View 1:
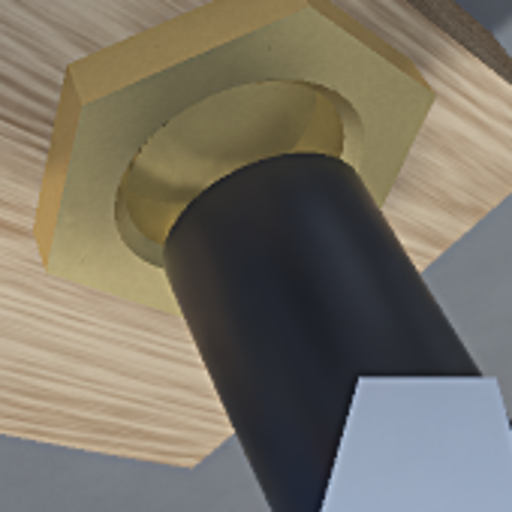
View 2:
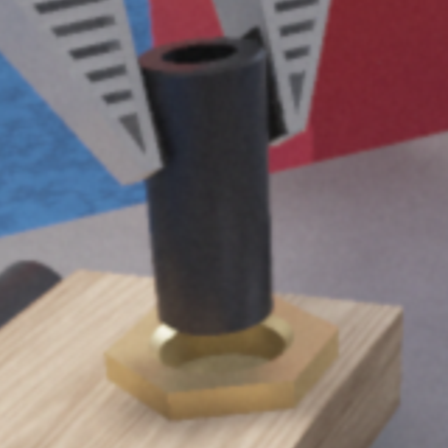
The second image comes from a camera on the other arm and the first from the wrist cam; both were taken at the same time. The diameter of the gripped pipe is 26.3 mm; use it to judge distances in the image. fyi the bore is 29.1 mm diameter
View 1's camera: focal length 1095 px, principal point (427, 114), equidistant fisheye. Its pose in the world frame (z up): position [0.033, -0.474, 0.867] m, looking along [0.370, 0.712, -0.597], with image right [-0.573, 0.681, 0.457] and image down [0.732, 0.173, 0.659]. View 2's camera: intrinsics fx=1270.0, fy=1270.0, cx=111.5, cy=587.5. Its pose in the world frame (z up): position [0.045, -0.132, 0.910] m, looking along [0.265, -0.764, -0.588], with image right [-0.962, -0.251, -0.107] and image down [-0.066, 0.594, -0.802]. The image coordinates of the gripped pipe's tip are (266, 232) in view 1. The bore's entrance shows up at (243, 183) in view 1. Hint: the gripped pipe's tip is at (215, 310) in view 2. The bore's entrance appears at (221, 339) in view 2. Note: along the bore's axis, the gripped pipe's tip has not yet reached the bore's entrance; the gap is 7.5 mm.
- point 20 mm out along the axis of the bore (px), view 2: (215, 255)
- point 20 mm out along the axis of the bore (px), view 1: (307, 307)
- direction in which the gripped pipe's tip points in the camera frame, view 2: [0.11, 0.80, 0.59]
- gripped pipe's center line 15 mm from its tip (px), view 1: (316, 329)
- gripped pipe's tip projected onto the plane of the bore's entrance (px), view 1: (243, 188)

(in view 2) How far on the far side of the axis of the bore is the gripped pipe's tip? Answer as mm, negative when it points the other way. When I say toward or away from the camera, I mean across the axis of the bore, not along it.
0

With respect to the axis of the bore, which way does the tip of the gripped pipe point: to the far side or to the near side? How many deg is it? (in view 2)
0°
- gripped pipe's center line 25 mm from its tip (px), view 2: (208, 200)
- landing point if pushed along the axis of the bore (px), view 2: (217, 340)

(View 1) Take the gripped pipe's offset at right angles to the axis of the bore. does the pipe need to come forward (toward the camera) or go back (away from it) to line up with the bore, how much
forward, 1 mm

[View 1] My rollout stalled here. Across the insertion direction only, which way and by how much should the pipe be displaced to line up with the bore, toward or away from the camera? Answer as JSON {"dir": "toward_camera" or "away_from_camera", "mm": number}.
{"dir": "toward_camera", "mm": 1}
